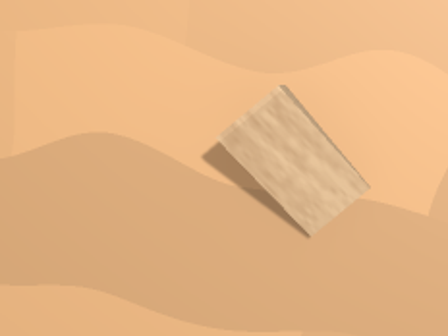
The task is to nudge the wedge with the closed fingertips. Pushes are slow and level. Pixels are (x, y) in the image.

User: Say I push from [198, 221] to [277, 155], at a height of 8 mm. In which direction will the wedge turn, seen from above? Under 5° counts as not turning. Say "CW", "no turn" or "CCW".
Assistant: no turn
